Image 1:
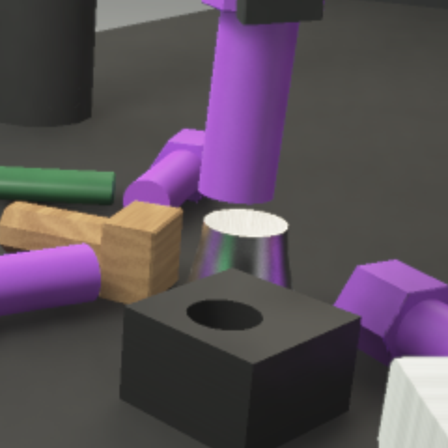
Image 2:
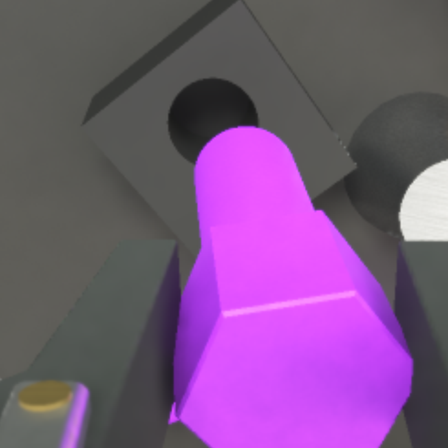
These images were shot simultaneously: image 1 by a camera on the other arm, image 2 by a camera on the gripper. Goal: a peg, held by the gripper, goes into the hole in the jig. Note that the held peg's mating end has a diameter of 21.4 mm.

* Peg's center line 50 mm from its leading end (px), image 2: (274, 291)
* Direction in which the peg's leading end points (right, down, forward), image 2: [-0.14, -0.54, 0.83]
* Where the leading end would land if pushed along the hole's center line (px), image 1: (225, 307)
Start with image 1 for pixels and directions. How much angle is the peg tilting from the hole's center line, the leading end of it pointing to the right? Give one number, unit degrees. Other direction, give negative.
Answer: -2
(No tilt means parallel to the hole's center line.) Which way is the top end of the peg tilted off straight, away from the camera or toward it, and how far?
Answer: Away from the camera, 2 degrees
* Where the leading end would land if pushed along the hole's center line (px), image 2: (234, 130)
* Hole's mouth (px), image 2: (213, 124)
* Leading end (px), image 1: (235, 192)
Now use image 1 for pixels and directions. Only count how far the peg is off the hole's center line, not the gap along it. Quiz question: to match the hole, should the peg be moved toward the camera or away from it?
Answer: Toward it
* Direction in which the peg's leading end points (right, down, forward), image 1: [-0.05, 0.94, 0.34]
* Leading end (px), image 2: (245, 177)
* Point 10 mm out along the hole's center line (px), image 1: (227, 283)
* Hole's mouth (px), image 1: (224, 314)
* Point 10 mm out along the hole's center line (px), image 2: (215, 135)
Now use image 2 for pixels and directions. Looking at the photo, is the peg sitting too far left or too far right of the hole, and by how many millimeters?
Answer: Too far right, 4.9 mm
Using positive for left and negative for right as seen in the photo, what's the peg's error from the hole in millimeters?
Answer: -4.9 mm
